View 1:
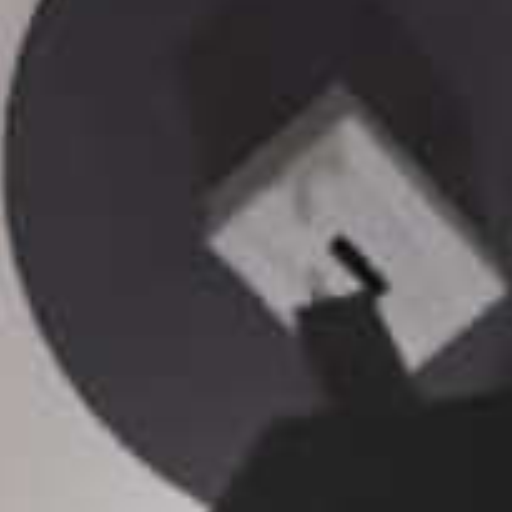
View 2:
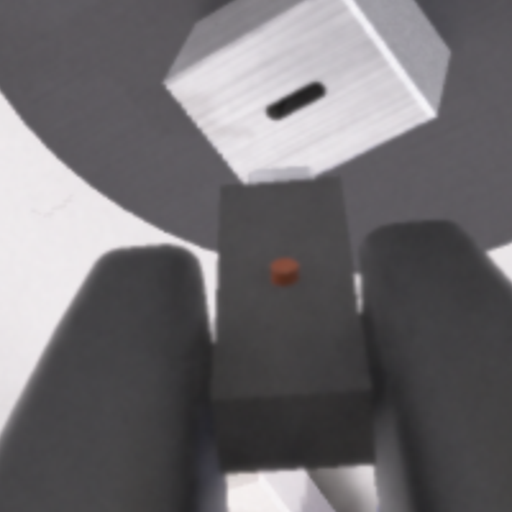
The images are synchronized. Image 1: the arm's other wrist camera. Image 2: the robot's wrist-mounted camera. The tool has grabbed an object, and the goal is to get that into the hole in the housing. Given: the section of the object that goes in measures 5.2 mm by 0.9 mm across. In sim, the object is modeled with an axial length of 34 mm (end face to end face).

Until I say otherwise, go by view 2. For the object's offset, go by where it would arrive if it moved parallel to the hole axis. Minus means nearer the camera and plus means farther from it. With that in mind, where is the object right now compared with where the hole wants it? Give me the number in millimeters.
+3 mm
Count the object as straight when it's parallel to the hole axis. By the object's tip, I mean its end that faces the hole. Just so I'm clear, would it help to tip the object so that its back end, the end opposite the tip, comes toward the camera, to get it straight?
No
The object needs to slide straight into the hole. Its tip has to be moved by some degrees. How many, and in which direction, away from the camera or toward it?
12.3 degrees, toward the camera.
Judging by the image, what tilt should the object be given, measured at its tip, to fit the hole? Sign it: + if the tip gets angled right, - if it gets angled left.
9.7°
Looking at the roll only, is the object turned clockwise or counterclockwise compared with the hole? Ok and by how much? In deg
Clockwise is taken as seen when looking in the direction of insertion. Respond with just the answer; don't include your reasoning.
30.9° clockwise
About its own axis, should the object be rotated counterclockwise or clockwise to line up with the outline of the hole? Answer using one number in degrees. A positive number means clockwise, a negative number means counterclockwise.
-30.9
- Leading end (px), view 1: (318, 298)
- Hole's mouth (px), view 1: (359, 267)
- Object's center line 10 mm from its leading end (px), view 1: (352, 381)
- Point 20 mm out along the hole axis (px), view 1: (383, 375)
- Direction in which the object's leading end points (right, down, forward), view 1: [-0.24, -0.53, 0.81]
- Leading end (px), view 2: (280, 172)
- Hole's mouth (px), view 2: (295, 101)
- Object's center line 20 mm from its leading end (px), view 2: (287, 301)
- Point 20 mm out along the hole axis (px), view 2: (239, 245)
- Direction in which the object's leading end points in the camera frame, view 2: [0.03, -0.40, 0.92]
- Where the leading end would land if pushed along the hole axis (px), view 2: (294, 134)
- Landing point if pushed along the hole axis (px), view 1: (314, 271)
